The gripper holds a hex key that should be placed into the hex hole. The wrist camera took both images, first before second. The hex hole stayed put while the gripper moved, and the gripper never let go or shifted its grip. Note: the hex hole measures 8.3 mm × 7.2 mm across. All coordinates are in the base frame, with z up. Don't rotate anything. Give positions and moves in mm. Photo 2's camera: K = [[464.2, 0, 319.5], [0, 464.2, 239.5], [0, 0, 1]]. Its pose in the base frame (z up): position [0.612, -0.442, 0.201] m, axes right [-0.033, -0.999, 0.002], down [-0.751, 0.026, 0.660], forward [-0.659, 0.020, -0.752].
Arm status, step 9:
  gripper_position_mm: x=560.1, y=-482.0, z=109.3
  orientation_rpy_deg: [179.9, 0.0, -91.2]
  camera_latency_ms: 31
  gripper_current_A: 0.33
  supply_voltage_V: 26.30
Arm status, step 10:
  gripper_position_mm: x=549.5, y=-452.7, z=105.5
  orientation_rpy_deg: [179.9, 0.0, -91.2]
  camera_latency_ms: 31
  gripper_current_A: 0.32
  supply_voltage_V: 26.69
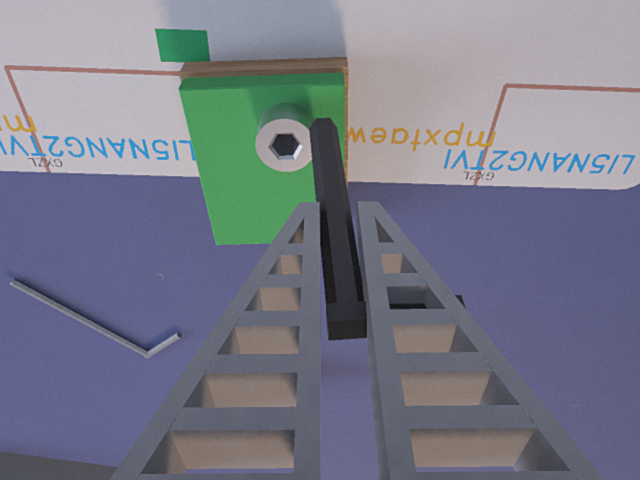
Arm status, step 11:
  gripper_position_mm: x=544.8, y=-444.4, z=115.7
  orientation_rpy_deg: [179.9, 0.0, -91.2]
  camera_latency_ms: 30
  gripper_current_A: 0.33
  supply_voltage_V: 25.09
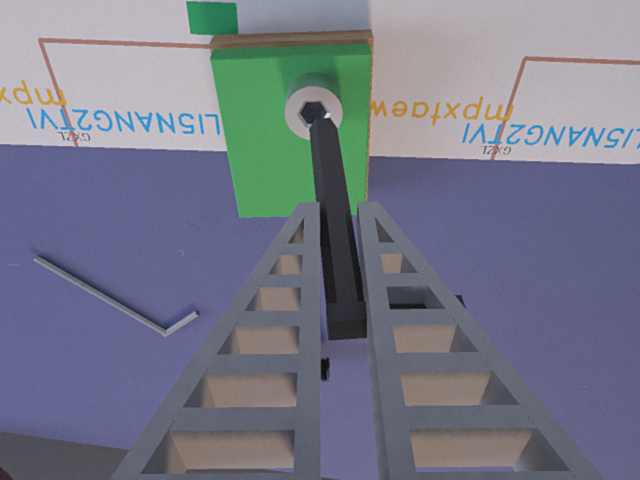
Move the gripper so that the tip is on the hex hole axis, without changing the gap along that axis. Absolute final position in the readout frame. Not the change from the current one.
x=543.5, y=-441.6, z=115.7
